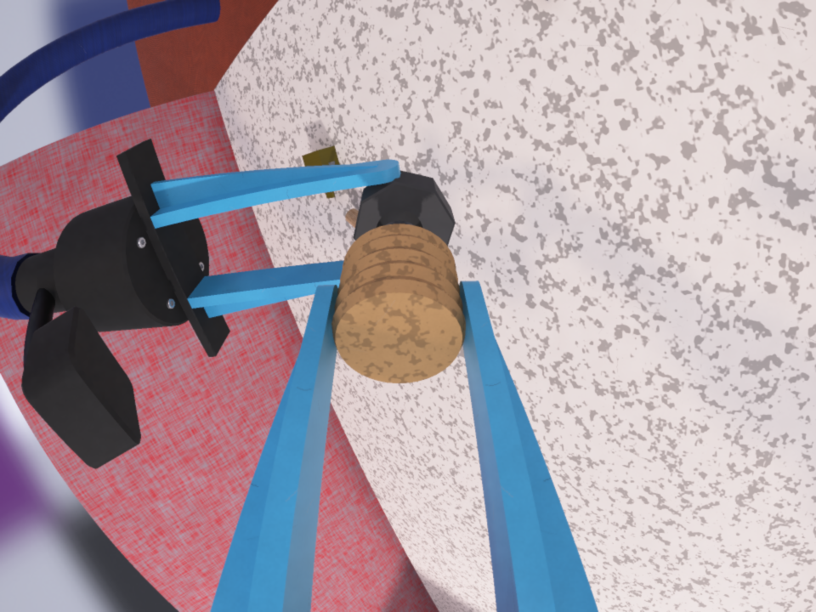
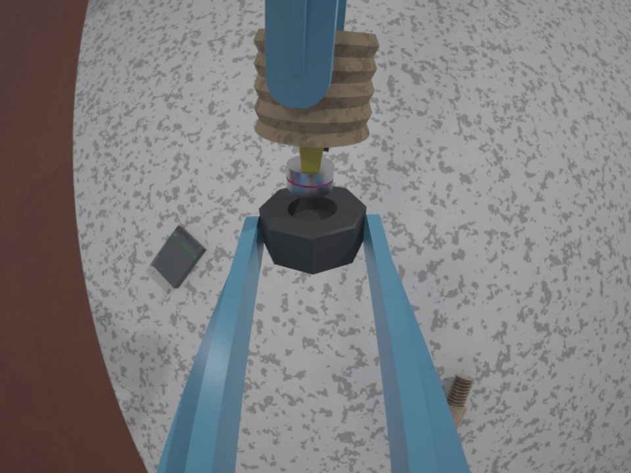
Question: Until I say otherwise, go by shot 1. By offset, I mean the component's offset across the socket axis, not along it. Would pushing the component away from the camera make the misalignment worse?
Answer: No
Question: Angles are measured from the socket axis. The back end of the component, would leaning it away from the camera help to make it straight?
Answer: No
